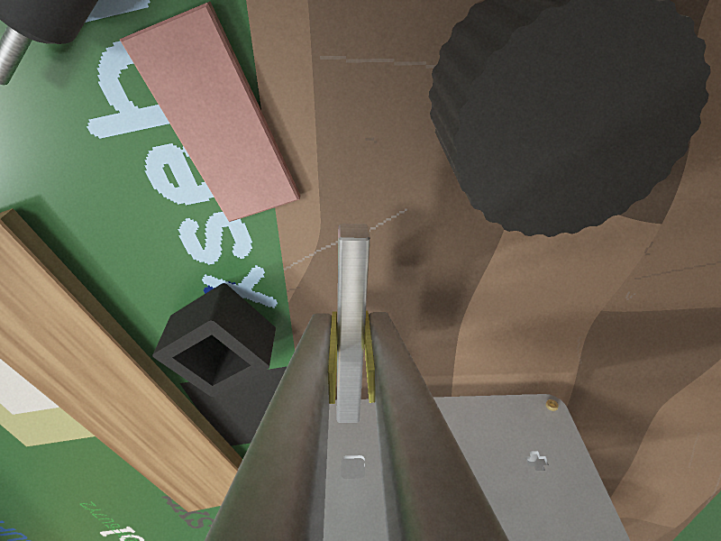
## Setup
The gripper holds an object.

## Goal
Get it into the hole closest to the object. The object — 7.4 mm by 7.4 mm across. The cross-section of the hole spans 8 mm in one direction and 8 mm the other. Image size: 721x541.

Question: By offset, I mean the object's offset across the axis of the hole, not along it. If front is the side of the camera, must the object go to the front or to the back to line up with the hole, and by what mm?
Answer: To the front, 8.3 mm.
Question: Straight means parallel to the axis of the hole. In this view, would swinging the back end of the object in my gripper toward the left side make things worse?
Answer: No
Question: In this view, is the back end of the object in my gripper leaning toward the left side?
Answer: No
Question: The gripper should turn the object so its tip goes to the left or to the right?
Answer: So the tip goes to the right.
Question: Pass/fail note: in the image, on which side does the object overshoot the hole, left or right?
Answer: Left
